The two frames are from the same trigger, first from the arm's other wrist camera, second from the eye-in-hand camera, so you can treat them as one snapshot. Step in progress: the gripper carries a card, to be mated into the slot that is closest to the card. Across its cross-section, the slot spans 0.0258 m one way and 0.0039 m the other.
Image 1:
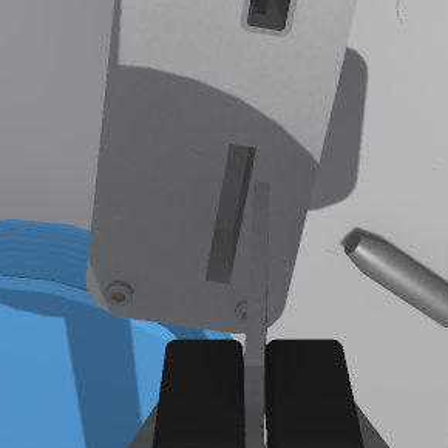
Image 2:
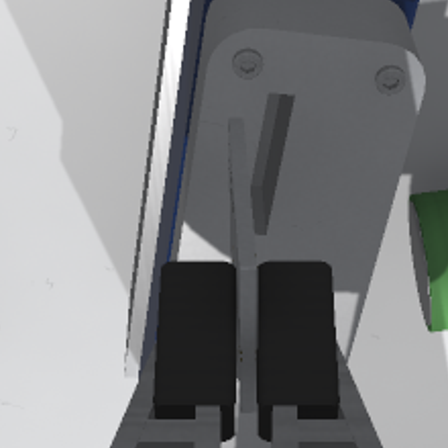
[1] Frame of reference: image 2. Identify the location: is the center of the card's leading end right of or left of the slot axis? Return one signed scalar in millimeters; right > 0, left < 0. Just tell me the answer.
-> -4.7

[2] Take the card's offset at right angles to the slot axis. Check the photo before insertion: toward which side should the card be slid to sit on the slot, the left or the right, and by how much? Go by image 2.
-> The right, 4.7 mm

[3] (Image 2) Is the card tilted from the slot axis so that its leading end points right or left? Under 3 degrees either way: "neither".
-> neither

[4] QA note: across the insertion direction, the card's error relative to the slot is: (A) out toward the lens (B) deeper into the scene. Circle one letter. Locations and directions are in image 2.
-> A

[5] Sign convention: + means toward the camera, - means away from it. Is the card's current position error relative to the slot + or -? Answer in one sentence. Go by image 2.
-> The error is +.

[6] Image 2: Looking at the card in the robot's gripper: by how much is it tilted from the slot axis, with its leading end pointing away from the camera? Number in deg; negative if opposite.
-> 0

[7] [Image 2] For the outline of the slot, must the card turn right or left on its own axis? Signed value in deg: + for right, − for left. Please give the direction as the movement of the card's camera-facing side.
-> 9

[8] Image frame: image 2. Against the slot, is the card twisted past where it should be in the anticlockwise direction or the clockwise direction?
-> anticlockwise
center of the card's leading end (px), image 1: (261, 249)
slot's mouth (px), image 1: (229, 216)
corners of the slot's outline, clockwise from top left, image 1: (229, 143), (256, 147), (229, 284), (204, 280)
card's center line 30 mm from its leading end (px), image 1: (253, 427)
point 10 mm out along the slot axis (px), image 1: (226, 262)
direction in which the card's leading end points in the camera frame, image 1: [0.05, -0.44, 0.90]
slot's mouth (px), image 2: (267, 167)
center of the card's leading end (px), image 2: (236, 187)
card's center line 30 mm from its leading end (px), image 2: (247, 333)
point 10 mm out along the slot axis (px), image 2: (271, 208)
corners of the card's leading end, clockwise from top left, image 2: (228, 117), (243, 116), (244, 251), (230, 252)
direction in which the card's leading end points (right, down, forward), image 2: [-0.05, -0.56, 0.83]
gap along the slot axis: 6.1 mm
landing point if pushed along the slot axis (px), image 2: (235, 163)
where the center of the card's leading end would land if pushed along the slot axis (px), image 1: (261, 222)

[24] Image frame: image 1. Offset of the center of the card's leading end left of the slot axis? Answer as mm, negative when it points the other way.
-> -4.8

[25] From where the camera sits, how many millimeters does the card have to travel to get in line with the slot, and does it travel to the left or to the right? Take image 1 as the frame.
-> 4.8 mm, to the left
